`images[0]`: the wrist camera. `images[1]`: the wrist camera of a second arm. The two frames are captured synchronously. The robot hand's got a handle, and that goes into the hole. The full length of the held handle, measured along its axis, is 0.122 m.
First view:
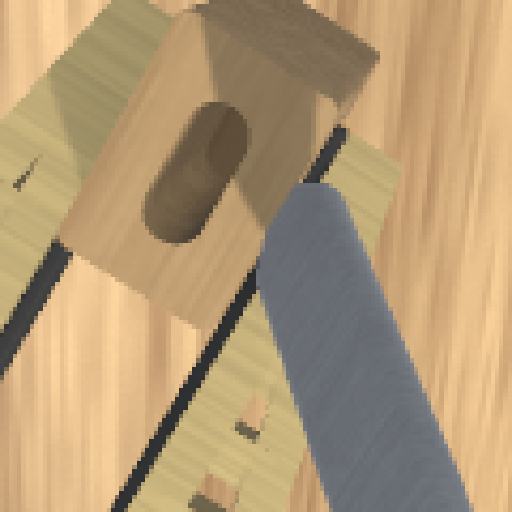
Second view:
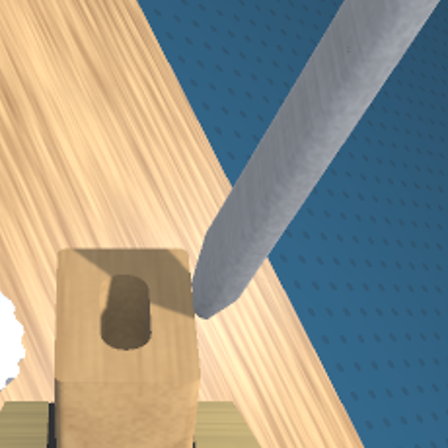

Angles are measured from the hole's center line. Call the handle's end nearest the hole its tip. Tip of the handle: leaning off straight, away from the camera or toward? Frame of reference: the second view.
Away
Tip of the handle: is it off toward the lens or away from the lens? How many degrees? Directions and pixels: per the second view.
Away from the lens, 5°
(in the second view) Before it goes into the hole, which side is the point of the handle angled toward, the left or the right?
It's angled toward the left.
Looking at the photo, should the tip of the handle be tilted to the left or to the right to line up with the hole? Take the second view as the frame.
To the right.
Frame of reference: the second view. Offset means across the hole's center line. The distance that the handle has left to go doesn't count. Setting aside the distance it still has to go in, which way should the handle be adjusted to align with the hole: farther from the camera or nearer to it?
Nearer
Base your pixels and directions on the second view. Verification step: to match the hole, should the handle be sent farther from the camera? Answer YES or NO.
NO
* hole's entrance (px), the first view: (195, 174)
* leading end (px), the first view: (290, 216)
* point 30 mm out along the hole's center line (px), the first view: (122, 239)
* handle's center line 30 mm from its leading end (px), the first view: (372, 439)
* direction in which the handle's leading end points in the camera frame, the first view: [-0.21, -0.60, 0.78]
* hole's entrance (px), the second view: (125, 311)
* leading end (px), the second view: (201, 297)
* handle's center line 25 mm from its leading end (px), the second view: (361, 44)
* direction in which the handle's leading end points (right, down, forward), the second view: [-0.33, 0.53, 0.78]
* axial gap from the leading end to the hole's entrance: 0.0006 m
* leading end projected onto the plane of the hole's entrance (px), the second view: (201, 302)
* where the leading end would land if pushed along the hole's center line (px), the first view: (291, 215)
